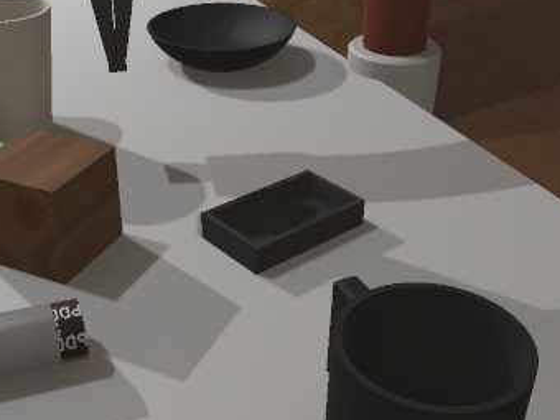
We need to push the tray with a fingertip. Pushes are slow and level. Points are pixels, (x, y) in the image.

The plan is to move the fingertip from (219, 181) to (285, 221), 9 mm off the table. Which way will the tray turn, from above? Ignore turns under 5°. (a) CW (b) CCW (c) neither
c
